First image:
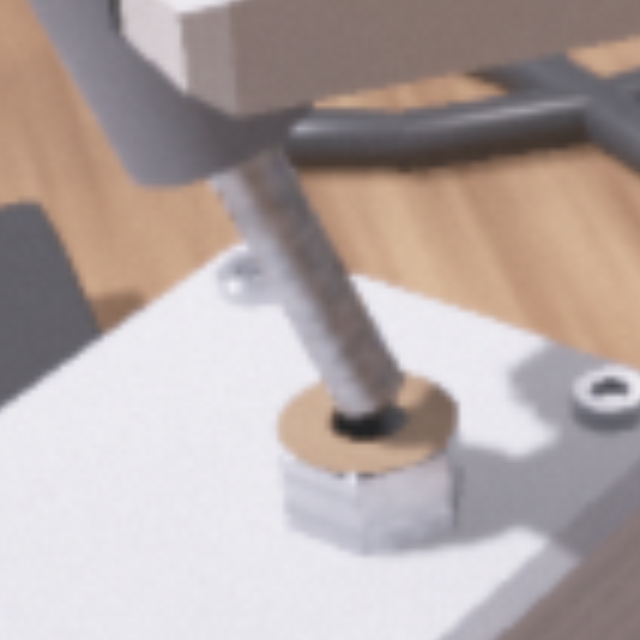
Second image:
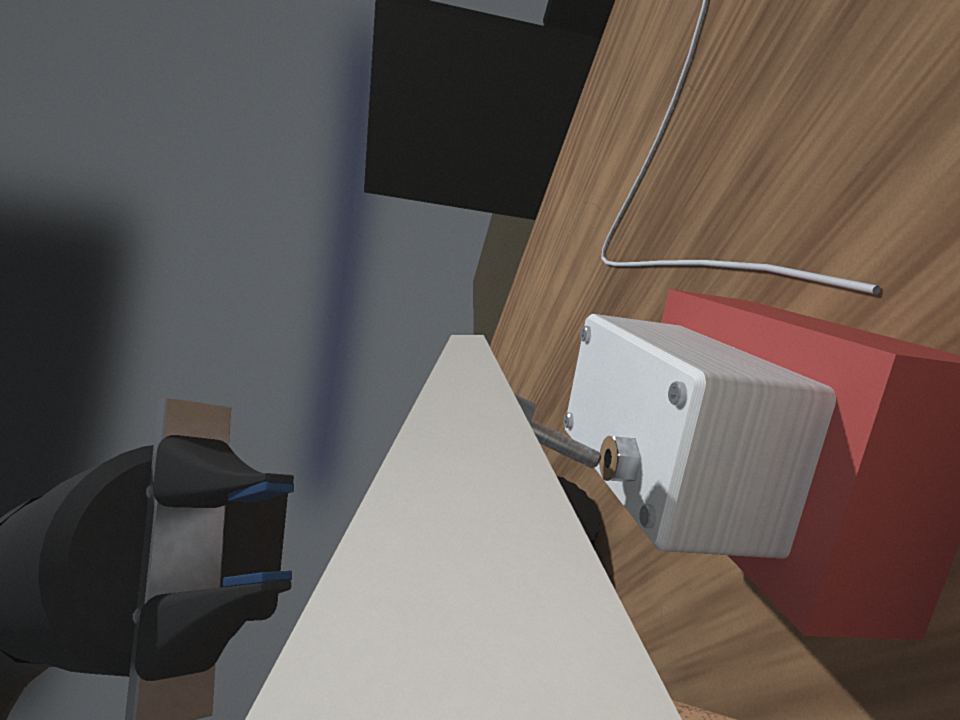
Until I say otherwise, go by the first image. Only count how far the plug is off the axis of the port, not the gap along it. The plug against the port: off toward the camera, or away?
toward the camera
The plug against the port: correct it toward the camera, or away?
away
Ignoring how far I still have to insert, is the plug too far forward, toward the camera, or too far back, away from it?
It's too far forward.
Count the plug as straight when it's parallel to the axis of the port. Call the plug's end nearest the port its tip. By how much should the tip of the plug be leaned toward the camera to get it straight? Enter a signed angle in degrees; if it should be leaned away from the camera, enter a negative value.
-3°
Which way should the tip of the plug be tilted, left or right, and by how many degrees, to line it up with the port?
Left, 20 degrees
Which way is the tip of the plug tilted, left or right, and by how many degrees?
Right, 20 degrees
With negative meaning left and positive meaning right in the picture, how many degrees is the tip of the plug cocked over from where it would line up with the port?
20°
